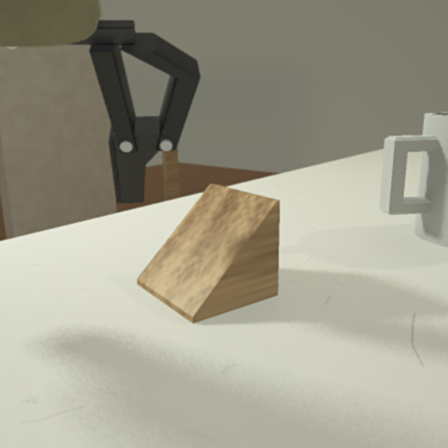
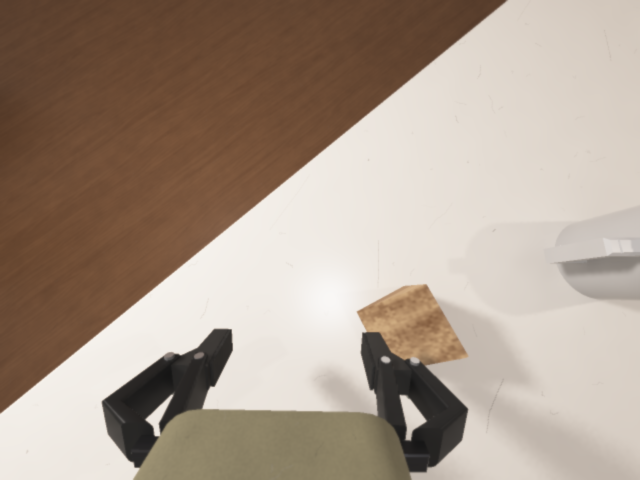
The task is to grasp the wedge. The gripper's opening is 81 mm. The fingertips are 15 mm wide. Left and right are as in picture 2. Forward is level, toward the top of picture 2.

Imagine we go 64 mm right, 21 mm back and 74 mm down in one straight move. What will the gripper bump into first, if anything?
The wedge
